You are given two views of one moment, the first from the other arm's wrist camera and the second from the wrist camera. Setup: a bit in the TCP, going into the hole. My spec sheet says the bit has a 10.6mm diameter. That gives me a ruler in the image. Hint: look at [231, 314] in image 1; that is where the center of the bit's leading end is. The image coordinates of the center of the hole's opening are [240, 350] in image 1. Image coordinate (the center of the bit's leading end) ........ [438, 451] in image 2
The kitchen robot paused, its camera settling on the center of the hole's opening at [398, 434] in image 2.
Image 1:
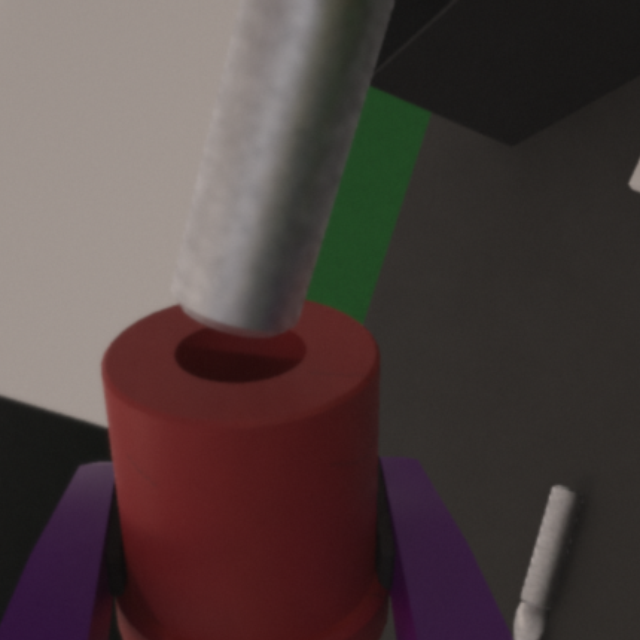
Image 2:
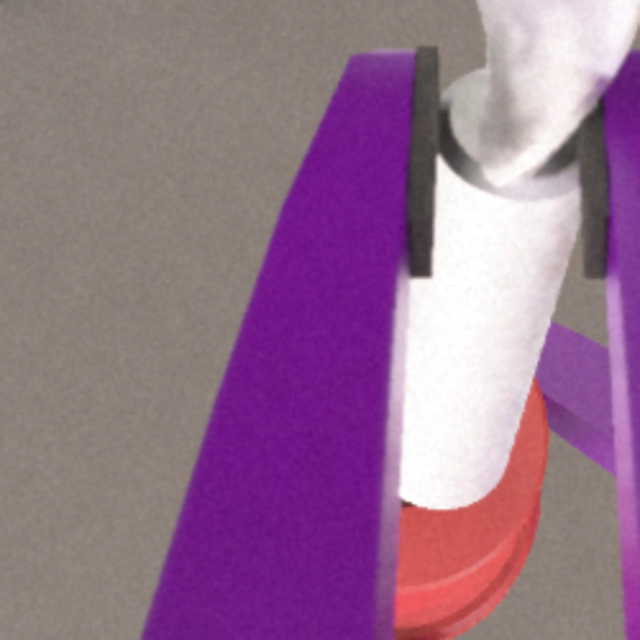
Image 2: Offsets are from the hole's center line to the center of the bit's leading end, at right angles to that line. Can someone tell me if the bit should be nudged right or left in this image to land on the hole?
It should be nudged left.
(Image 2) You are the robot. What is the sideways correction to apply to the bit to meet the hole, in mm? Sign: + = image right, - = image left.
-3 mm
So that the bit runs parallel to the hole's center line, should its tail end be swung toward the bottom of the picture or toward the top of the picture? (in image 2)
Down
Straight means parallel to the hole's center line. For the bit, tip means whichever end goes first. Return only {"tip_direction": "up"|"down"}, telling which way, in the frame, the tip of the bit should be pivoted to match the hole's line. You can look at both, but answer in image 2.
{"tip_direction": "up"}
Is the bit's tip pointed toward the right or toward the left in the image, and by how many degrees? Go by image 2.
Toward the left, 4.5°
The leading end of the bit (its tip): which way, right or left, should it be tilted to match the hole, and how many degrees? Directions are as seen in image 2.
Right, 4.5°
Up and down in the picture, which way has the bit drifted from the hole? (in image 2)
Down
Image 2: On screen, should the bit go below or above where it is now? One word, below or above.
above
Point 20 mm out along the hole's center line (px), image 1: [228, 118]
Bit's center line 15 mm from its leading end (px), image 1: [281, 131]
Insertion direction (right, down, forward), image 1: [0.03, 0.85, 0.52]
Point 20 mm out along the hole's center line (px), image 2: [404, 371]
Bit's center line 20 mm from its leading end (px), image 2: [474, 305]
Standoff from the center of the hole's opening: 5 mm
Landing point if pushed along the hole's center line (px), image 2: [435, 465]
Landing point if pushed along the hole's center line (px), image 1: [235, 372]
